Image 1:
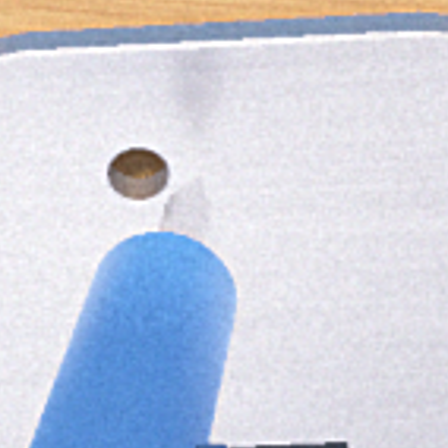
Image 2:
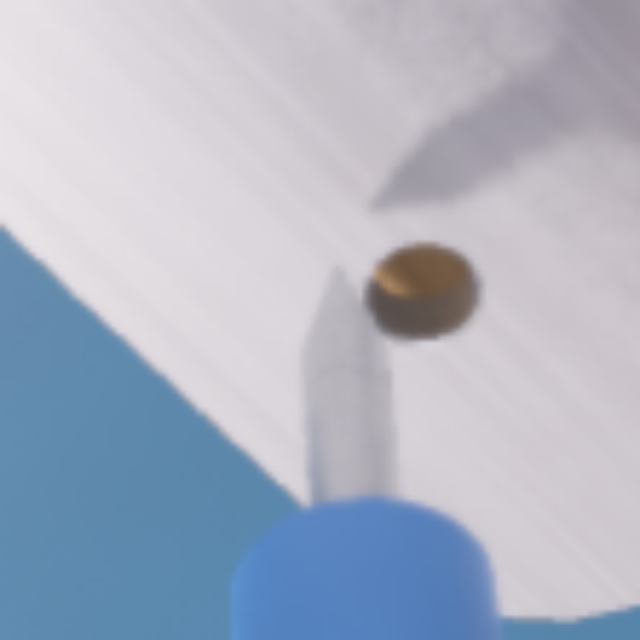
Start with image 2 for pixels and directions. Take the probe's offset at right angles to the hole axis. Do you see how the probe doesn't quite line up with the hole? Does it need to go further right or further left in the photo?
It needs to go further right.
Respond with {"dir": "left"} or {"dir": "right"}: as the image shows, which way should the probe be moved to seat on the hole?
{"dir": "right"}
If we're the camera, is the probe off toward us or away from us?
toward us
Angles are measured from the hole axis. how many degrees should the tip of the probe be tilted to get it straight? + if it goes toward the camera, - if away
-9°
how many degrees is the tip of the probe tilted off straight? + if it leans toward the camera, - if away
+9°
